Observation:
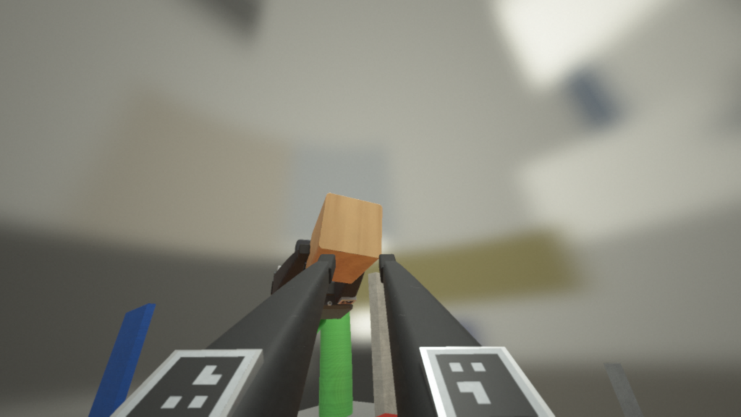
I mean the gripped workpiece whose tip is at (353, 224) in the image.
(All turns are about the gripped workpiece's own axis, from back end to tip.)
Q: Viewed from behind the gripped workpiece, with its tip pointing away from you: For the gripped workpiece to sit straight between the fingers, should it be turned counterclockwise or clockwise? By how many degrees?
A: 7° clockwise
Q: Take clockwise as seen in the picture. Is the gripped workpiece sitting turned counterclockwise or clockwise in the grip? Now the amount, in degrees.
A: 7° clockwise
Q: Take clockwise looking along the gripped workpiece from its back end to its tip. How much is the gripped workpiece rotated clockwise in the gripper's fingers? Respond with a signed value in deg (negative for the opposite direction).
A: -7
